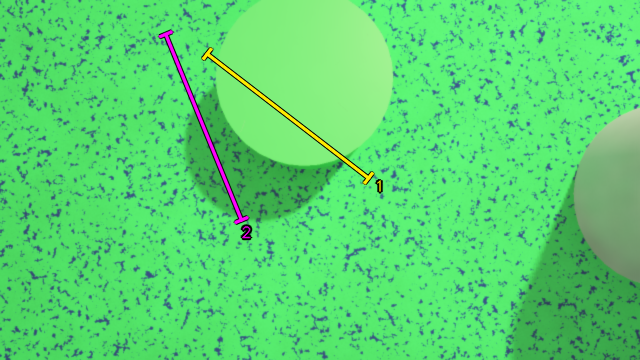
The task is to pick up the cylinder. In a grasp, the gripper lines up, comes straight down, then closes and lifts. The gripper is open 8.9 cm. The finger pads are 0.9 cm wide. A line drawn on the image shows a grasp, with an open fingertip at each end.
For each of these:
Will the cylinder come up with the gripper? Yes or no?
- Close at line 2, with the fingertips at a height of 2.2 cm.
No
